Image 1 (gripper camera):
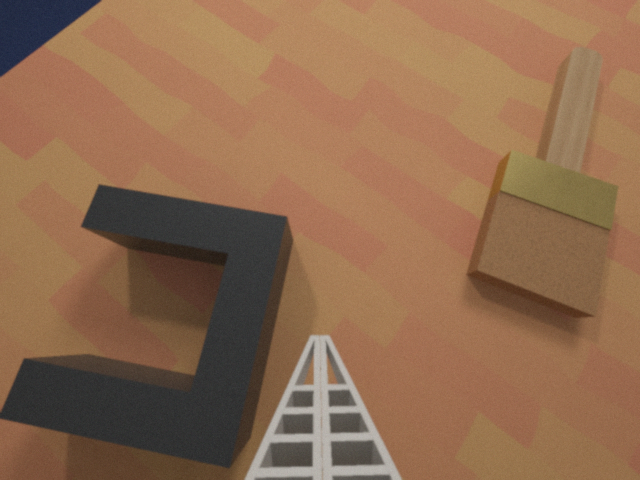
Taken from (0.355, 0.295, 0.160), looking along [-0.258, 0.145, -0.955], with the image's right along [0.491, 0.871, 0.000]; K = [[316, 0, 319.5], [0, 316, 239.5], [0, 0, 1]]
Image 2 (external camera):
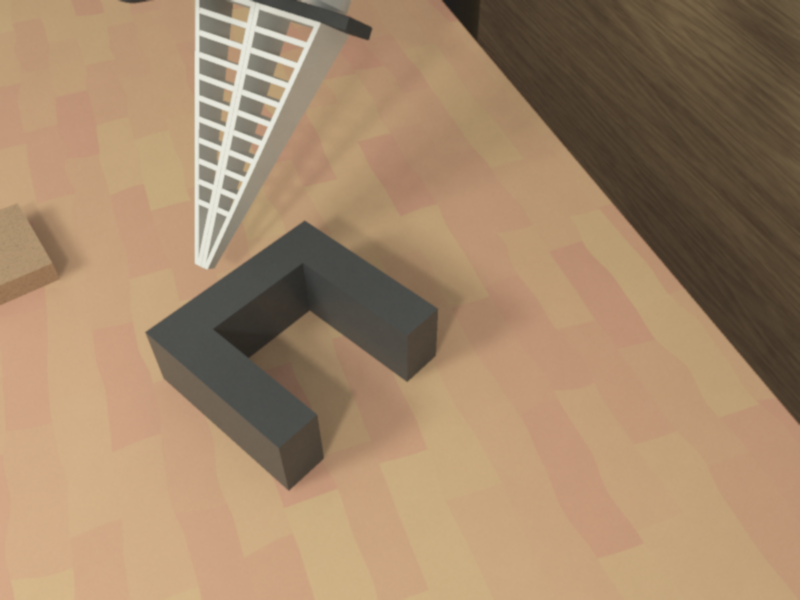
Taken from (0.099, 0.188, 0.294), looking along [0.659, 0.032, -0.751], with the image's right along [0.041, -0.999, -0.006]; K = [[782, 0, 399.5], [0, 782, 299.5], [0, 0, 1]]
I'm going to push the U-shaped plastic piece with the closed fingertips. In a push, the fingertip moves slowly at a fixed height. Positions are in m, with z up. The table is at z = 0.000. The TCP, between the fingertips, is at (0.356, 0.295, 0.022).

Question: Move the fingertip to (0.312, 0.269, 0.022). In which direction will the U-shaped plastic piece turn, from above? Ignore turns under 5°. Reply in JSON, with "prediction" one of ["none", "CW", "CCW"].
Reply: {"prediction": "CCW"}

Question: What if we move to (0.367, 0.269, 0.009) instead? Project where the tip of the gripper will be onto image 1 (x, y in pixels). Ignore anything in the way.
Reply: (281, 395)

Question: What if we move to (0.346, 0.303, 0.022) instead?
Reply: (326, 309)

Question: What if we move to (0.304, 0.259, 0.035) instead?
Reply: (178, 270)

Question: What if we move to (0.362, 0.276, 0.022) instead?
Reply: (286, 379)

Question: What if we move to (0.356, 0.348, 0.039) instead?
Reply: (439, 270)
